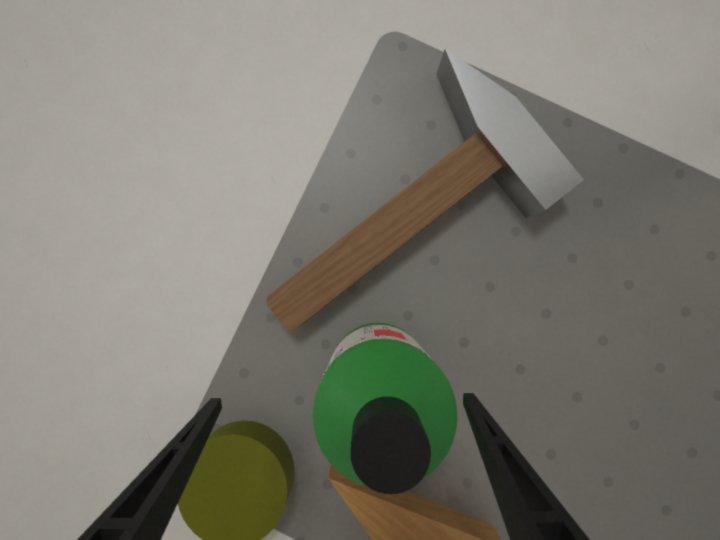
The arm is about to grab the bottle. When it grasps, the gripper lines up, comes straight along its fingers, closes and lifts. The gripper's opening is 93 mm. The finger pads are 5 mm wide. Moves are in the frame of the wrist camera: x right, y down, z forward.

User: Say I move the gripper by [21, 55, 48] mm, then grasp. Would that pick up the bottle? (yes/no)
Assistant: no

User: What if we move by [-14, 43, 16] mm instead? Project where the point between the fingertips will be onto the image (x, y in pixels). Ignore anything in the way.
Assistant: [311, 488]

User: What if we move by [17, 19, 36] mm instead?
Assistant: [381, 414]

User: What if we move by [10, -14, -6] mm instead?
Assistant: [367, 369]

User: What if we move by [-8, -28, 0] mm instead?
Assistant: [320, 327]

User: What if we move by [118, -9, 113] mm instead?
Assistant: [525, 331]

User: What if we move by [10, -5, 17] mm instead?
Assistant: [367, 376]

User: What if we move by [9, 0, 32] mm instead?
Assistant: [363, 377]

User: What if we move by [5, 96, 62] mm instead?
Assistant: [356, 539]
